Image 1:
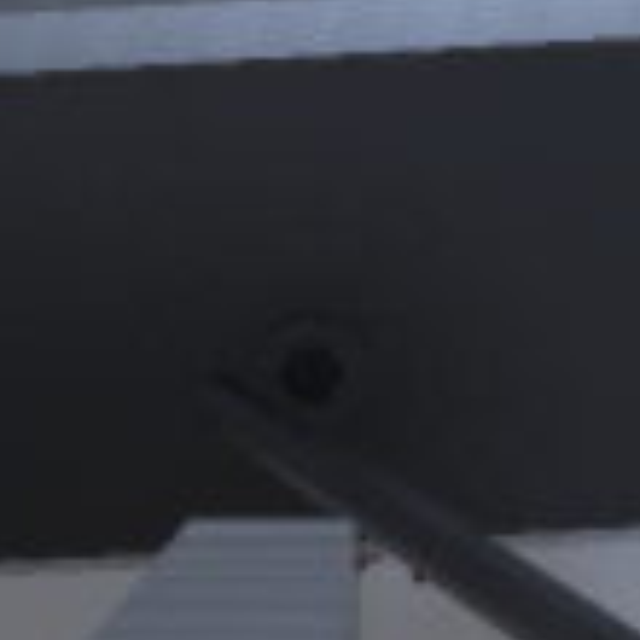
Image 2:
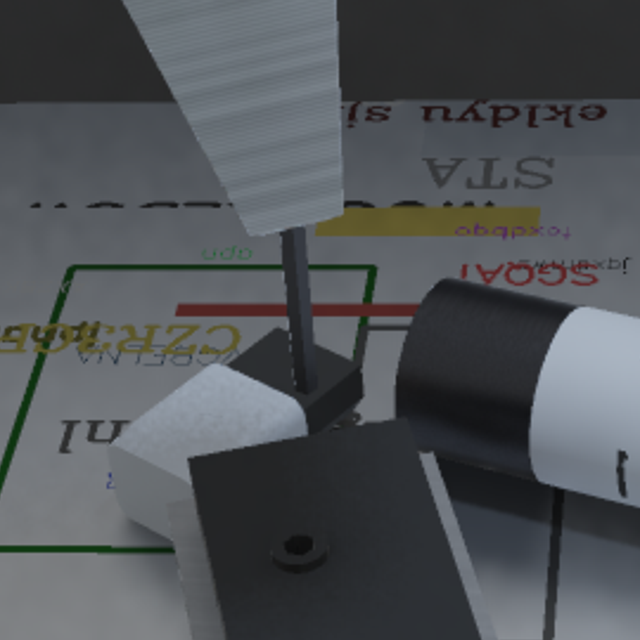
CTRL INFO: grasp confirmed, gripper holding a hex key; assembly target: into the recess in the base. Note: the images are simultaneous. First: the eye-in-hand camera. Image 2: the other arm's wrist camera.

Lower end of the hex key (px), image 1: [215, 397]
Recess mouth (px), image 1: [311, 375]
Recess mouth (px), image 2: [299, 544]
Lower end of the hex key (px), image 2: [305, 384]
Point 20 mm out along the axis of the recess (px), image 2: [281, 419]
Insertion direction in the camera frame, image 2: [0.05, 0.74, 0.67]
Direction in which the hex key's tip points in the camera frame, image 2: [-0.03, 0.45, 0.89]
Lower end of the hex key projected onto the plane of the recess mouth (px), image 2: [323, 516]
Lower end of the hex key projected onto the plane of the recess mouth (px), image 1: [238, 317]
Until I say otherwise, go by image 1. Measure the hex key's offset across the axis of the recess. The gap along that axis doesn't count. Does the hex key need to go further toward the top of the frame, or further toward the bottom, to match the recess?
Further toward the bottom
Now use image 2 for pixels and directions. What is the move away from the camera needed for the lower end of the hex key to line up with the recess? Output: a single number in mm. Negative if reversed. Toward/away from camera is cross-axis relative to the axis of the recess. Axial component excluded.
-5
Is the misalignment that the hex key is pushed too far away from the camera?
Yes
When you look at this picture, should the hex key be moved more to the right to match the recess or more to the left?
left
